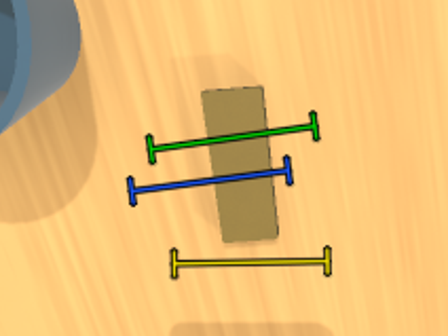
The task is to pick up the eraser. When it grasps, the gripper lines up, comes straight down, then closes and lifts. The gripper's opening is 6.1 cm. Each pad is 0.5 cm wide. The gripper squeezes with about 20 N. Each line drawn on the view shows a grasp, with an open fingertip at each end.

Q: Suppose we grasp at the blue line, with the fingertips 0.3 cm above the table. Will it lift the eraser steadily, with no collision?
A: Yes.
